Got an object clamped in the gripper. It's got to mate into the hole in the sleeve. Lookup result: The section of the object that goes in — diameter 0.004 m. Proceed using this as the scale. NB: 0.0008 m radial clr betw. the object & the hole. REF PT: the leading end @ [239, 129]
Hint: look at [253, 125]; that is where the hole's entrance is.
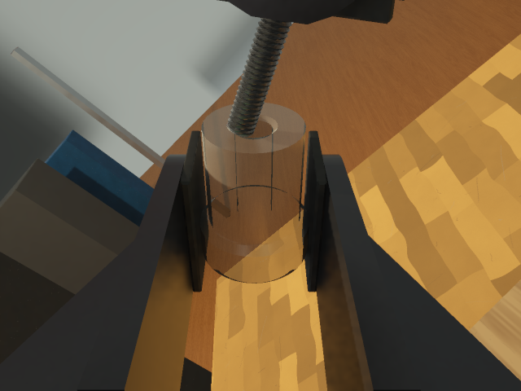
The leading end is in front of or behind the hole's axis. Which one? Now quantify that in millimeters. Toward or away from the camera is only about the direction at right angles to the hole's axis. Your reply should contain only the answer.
in front, 2.3 mm
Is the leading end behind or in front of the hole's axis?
in front
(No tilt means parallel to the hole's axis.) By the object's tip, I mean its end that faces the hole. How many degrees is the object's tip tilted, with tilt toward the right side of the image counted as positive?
-18°
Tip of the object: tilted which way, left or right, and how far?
18° to the left
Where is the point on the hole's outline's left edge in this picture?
[234, 125]
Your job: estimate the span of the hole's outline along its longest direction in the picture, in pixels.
39 px
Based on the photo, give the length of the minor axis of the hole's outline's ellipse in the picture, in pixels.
19 px
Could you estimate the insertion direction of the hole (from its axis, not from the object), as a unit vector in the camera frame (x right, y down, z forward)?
[0.00, 0.80, 0.60]
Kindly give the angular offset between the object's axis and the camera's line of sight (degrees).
63 degrees
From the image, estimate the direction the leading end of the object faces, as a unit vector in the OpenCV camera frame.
[-0.30, 0.78, 0.55]
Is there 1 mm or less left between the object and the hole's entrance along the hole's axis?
yes
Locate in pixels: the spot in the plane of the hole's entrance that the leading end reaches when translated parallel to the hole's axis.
[240, 133]
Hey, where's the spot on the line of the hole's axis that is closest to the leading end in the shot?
[253, 121]
